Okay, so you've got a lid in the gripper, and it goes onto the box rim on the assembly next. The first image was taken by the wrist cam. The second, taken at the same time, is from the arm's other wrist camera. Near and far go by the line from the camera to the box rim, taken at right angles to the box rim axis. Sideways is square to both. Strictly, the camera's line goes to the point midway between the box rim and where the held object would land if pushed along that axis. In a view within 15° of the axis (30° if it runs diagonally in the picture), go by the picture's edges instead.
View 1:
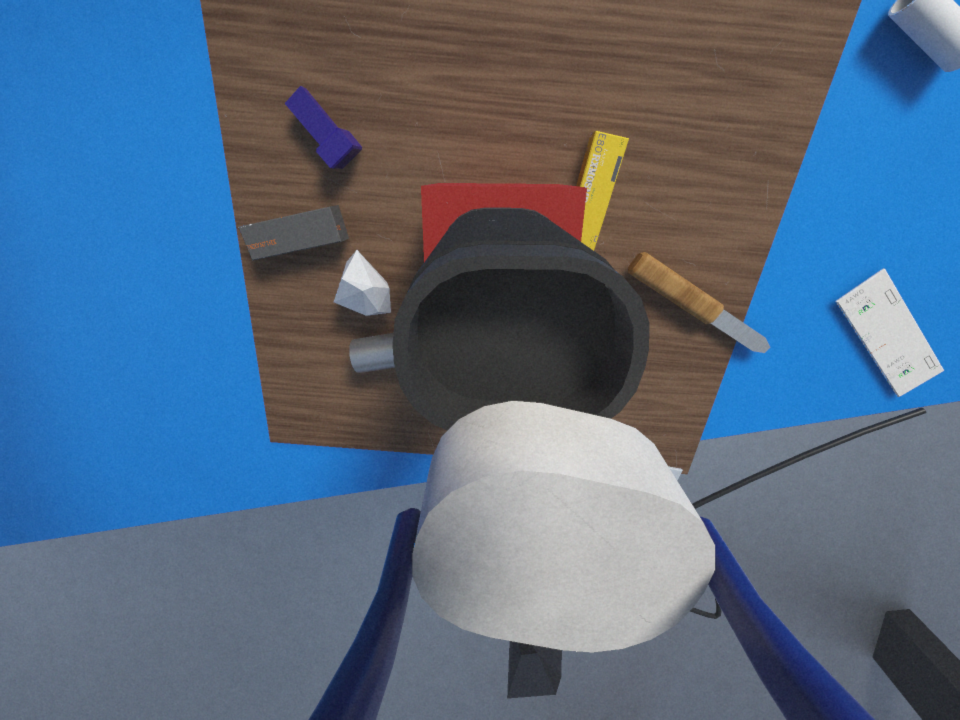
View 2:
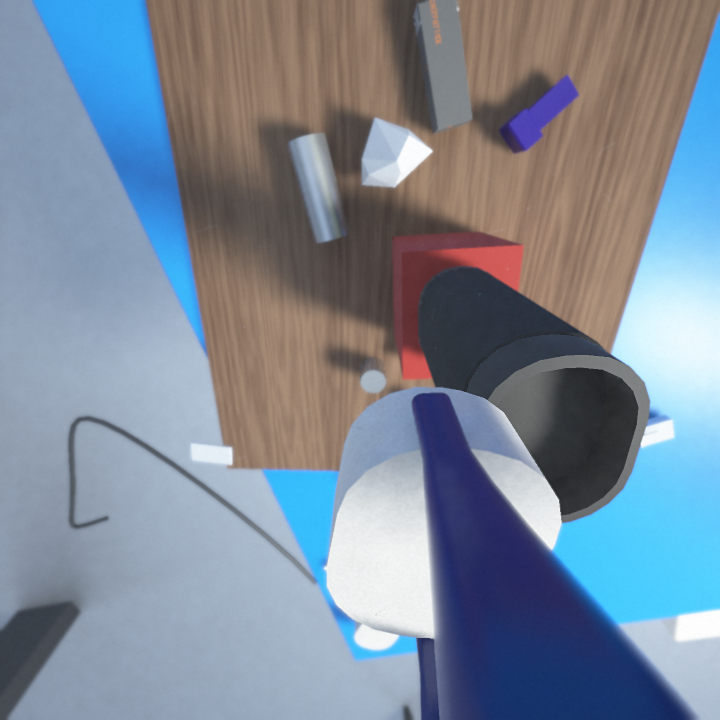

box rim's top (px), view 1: (519, 356)
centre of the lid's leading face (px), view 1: (545, 487)
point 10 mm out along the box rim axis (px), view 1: (523, 379)
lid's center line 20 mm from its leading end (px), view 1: (559, 564)
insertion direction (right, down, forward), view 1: [0.02, -0.41, 0.91]
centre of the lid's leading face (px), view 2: (422, 479)
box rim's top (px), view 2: (556, 450)
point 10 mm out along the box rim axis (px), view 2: (578, 479)
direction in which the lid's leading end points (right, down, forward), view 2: [0.02, -0.41, 0.91]
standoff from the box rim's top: 0.0006 m
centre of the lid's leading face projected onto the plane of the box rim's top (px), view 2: (422, 478)
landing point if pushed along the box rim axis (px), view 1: (544, 485)
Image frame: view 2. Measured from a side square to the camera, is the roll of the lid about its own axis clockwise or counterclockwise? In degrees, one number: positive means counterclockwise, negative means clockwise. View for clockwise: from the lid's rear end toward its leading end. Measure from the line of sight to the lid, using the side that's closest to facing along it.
-22
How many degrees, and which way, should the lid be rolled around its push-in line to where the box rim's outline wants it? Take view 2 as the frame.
13° counterclockwise.
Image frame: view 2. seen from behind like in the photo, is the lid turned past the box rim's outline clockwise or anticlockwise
clockwise
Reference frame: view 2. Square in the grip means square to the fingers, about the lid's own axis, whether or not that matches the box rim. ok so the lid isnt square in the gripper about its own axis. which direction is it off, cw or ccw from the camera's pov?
cw
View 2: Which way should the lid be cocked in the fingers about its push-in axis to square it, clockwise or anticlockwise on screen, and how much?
anticlockwise, 13°
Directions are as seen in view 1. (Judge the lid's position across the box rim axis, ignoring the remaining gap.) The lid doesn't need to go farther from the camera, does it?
No, it doesn't.
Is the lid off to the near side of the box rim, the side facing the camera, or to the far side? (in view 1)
far
